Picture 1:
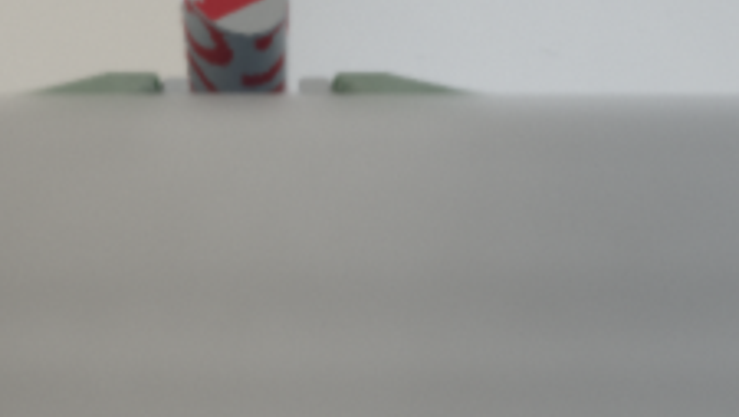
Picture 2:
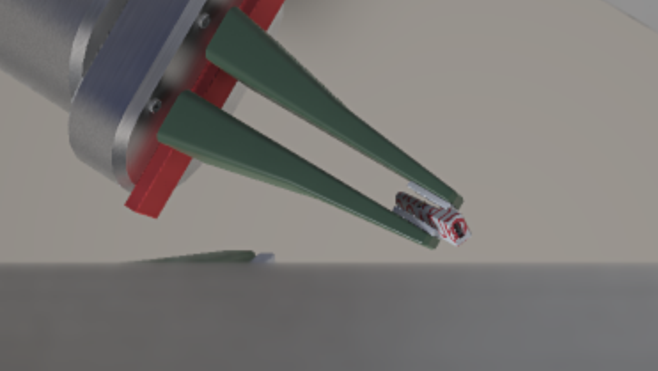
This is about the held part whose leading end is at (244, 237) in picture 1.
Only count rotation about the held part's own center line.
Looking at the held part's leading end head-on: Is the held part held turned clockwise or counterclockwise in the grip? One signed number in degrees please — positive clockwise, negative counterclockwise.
27
